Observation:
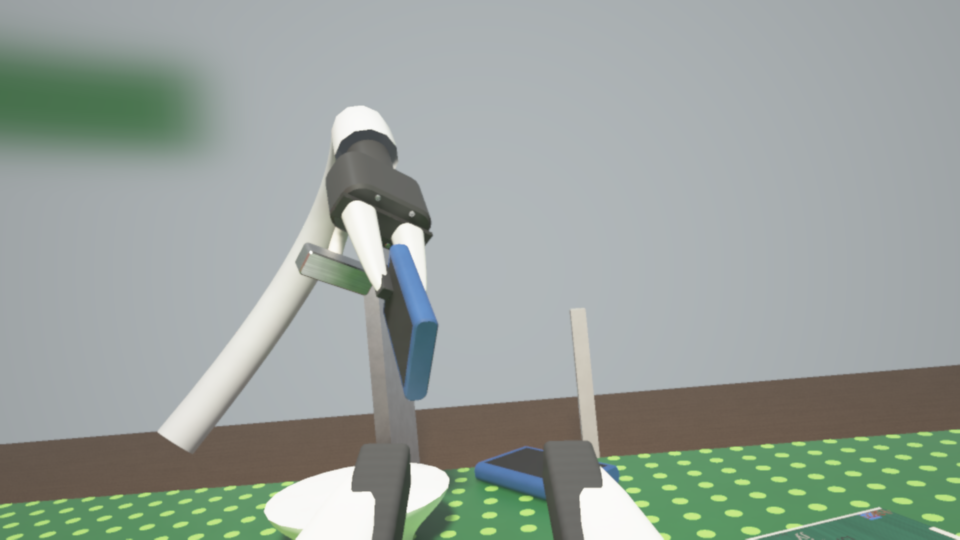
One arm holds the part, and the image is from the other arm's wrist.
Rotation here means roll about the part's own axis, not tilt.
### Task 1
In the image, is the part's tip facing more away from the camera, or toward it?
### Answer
Toward

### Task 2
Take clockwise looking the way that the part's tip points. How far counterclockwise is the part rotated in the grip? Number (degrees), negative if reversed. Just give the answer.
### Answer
-25

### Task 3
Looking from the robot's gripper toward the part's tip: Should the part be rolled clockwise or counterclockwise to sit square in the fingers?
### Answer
Counterclockwise

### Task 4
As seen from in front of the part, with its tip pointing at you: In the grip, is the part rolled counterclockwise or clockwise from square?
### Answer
Counterclockwise

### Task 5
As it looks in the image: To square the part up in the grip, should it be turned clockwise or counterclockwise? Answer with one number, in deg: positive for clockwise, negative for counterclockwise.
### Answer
25
